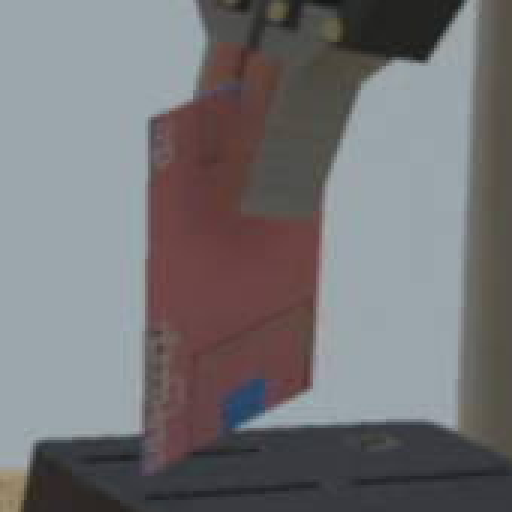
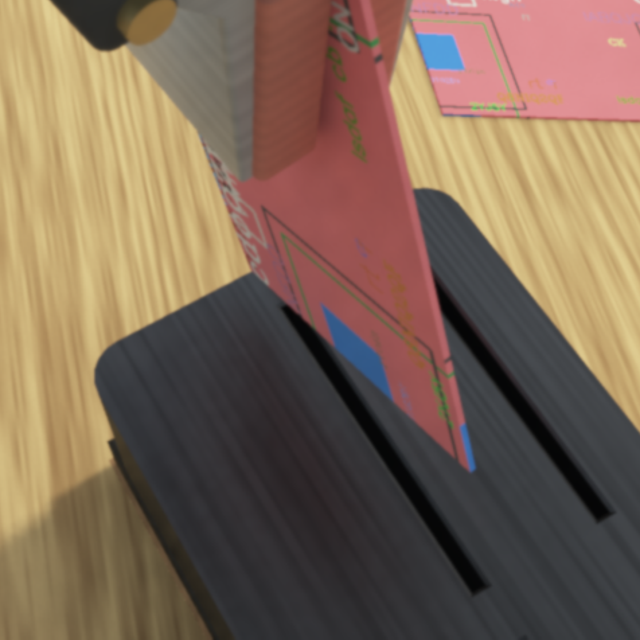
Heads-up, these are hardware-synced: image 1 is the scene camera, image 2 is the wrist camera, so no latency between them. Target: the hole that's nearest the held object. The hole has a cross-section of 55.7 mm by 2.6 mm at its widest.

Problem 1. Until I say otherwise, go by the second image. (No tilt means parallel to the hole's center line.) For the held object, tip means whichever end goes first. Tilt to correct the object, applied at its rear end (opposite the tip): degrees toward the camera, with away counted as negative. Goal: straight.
11.3°
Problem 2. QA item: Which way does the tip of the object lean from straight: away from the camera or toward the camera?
The tip leans 11.3° toward the camera.
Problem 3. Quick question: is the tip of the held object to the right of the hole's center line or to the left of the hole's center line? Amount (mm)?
Left, 5 mm
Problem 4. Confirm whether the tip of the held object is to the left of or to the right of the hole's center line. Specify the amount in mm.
Left, 5 mm
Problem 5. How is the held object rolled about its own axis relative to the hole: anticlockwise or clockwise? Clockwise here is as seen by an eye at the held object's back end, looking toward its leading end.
Anticlockwise
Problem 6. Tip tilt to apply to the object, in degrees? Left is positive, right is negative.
+14.4°
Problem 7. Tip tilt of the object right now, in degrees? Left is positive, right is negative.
-14.4°
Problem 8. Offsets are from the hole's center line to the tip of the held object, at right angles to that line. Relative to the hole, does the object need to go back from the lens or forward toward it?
Forward toward the lens, 6 mm.
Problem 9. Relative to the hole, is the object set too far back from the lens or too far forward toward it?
Too far back from the lens, 6 mm.
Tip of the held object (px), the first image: (228, 430)
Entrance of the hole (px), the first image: (237, 490)
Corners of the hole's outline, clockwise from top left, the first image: (140, 494), (321, 481), (328, 486), (147, 499)
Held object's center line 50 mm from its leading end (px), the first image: (237, 233)
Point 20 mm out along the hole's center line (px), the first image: (256, 408)
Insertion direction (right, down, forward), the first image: [-0.19, 0.93, 0.32]
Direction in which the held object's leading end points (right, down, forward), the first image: [0.01, 0.84, 0.54]
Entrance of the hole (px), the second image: (377, 436)
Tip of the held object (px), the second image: (351, 359)
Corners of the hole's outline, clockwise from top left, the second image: (280, 306), (293, 298), (486, 584), (472, 592)
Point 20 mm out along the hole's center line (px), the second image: (384, 384)
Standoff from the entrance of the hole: 15 mm
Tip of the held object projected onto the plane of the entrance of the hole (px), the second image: (348, 400)
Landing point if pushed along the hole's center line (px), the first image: (214, 493)
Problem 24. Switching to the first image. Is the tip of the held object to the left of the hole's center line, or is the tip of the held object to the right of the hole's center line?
Left
